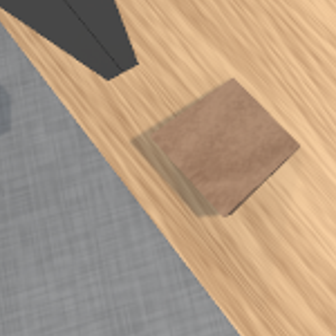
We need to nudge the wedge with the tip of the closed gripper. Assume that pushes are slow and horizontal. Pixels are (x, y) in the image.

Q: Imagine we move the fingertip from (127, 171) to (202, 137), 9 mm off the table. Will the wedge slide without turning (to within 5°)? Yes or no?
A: No
